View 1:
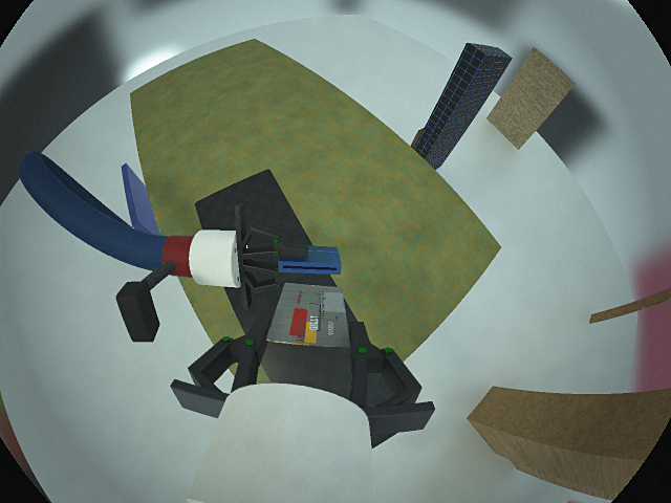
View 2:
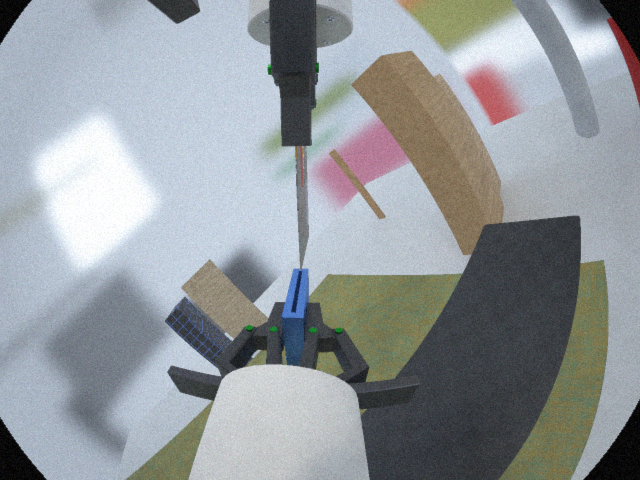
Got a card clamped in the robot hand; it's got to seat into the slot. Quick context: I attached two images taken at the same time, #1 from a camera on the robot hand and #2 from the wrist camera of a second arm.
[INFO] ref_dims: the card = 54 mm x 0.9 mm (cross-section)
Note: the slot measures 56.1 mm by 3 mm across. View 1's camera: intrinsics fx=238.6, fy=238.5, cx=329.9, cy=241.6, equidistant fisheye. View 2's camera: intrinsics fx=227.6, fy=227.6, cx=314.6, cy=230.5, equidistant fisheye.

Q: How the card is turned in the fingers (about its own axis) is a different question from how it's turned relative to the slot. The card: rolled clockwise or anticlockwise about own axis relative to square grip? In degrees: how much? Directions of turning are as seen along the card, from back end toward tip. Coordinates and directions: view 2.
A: Clockwise, 3°
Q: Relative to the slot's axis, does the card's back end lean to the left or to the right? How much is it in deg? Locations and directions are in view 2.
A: Left, 1°
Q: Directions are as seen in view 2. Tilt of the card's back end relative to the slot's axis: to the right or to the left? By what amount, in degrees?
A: Left, 1°
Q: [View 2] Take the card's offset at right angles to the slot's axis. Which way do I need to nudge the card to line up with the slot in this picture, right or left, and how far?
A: Left, 6.1 mm
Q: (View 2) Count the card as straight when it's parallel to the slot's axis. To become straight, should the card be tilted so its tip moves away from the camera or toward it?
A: It should be tilted so its tip moves toward the camera.
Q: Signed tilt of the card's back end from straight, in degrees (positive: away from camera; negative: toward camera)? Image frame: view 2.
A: -3°
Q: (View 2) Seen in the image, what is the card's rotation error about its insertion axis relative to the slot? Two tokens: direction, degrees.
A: clockwise 2
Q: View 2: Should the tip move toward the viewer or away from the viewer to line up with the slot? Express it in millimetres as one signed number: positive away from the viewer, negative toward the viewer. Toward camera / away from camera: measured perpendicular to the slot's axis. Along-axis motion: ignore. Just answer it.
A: -3.5
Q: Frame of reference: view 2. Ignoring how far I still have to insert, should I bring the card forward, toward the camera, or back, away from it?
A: I should bring it forward.
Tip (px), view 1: [313, 285]
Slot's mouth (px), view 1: [309, 268]
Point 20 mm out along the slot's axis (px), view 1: [309, 276]
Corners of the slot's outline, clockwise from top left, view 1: [282, 265], [336, 267], [336, 270], [282, 268]
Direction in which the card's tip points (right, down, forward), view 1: [-0.02, -0.28, 0.96]
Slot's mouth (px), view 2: [297, 288]
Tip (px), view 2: [305, 250]
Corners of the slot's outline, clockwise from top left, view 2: [298, 271], [302, 271], [295, 312], [290, 312]
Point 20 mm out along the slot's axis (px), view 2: [296, 263]
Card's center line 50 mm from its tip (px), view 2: [302, 174]
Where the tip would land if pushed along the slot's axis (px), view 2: [305, 286]
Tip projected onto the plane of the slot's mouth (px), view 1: [313, 273]
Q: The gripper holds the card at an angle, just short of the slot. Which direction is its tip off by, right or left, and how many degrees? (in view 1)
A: Right, 3 degrees
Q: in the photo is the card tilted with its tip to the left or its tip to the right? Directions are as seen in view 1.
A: right
